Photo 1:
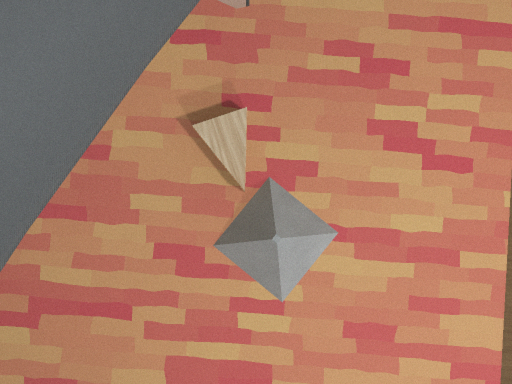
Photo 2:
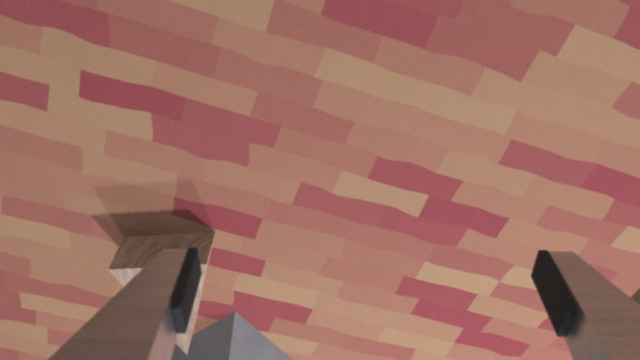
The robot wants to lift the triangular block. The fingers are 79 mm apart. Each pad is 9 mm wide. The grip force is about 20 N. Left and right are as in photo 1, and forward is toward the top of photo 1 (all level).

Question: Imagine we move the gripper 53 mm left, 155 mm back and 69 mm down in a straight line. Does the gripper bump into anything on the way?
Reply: Yes
